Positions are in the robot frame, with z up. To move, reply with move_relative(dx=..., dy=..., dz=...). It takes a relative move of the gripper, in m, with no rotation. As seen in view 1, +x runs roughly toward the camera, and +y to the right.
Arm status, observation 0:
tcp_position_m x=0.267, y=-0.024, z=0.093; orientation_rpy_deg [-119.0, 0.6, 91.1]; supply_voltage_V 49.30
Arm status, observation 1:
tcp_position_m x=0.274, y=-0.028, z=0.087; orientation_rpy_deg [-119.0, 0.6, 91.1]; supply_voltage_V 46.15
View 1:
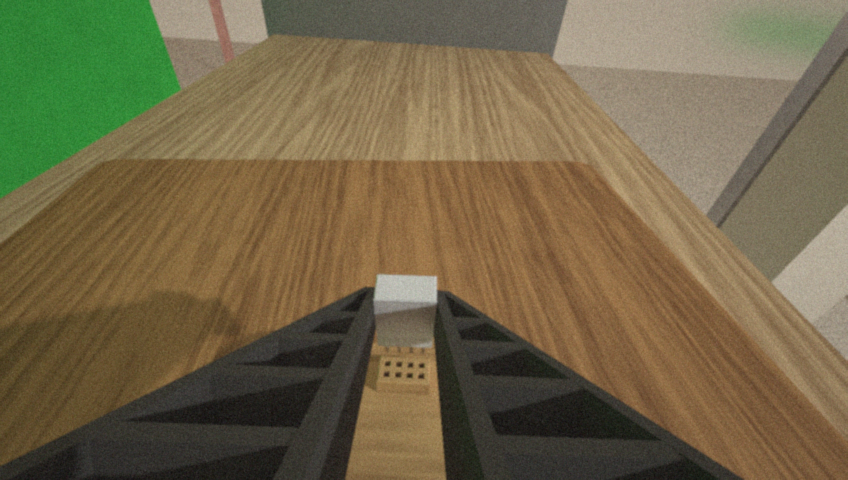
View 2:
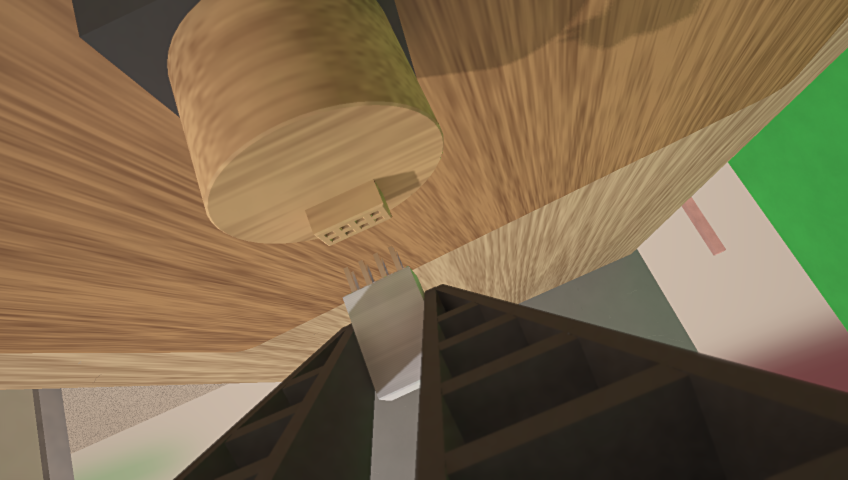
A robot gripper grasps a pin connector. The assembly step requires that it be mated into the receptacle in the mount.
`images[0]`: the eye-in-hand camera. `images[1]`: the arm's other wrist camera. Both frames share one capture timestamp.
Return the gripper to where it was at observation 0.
move_relative(dx=-0.007, dy=0.004, dz=0.006)

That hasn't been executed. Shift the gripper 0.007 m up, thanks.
move_relative(dx=0.000, dy=0.000, dz=0.007)

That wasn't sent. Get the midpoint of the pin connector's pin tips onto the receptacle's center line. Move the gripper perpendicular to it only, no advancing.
move_relative(dx=0.004, dy=0.000, dz=0.000)
